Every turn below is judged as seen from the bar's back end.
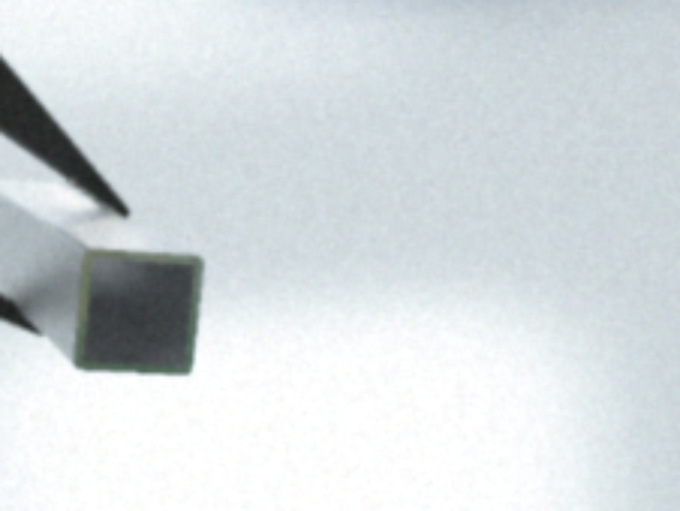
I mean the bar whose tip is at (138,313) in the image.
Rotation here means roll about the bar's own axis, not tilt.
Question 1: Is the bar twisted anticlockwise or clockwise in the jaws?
clockwise
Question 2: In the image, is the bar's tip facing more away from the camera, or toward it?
toward
